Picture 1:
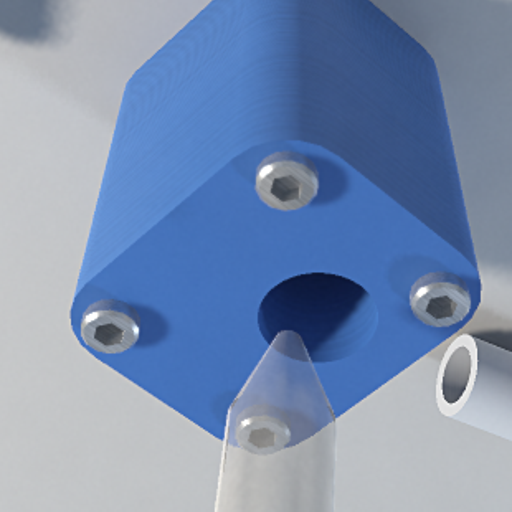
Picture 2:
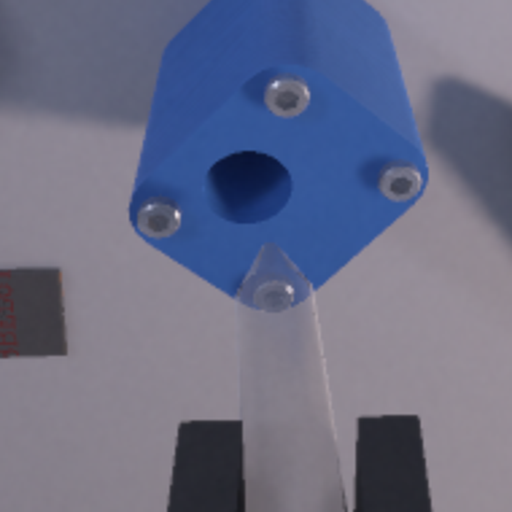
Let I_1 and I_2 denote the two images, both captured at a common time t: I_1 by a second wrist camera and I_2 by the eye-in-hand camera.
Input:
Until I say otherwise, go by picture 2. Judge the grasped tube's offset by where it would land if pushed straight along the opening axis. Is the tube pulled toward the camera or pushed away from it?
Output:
pushed
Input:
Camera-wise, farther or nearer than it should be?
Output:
Farther
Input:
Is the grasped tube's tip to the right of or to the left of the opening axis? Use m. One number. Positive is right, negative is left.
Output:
+0.0033
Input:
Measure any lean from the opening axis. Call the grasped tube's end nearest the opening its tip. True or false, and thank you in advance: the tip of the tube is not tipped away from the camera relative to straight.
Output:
False
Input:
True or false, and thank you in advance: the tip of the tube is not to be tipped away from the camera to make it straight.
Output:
True
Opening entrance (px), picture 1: [317, 318]
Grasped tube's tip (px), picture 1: [288, 339]
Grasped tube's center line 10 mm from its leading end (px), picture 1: [281, 428]
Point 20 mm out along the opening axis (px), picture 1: [321, 484]
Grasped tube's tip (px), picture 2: [270, 250]
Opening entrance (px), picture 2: [247, 188]
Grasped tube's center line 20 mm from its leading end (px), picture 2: [281, 369]
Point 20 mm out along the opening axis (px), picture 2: [244, 299]
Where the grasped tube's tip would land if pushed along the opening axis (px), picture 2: [269, 212]
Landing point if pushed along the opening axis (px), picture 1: [289, 285]
